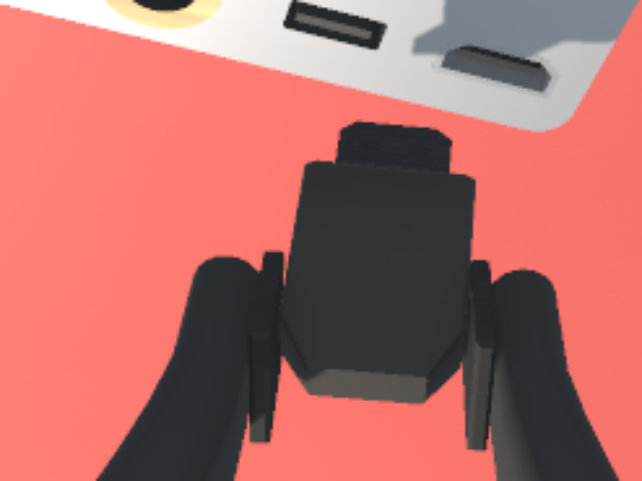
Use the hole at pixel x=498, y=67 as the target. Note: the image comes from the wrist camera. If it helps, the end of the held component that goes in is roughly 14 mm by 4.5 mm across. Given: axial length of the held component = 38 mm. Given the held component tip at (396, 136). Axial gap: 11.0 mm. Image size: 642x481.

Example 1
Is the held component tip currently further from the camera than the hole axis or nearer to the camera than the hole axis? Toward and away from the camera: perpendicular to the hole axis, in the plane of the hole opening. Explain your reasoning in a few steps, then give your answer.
Tip at (396, 136), hole at (498, 67)
Gap along the axis ≈ 11.0 mm
Pushed straight in, it lands at (398, 73)
Its miss has a component of 7.4 px further from the camera
Scale that way ≈ 5.54 px/mm
Offset = 7.4 / 5.54 = 1.3 mm
Answer: further

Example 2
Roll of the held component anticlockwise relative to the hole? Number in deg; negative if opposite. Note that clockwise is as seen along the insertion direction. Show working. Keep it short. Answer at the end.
Across its tip, its midline runs from (340, 130) to (452, 141)
Matched to the hole, that would run from (342, 120) to (449, 151)
So it's rolled about 15° anticlockwise
Answer: 15

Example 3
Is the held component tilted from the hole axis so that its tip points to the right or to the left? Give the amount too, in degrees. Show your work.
Tip at (396, 136)
30 mm back along its center line: (373, 328)
If it were straight, that would be at (390, 332)
The difference has a component of 17.0 px to the left
At about 8.93 px/mm, that's 17.0 / 8.93 = 1.9 mm
Its tail end leans asin(1.9 / 30) = 4° that way, so its tip points to the right
Answer: right, 4 deg

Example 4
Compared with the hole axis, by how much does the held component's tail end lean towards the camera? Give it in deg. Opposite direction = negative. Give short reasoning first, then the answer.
Tip at (396, 136)
30 mm back along its center line: (373, 328)
If it were straight, that would be at (390, 332)
The difference has a component of 2.9 px nearer to the camera
At about 5.17 px/mm, that's 2.9 / 5.17 = 0.6 mm
Its tail end leans asin(0.6 / 30) = 1° that way, so its tip points further from the camera
Answer: 1
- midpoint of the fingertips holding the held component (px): (375, 306)
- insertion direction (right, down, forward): [-0.03, -0.79, 0.62]
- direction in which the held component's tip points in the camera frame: [0.03, -0.77, 0.63]
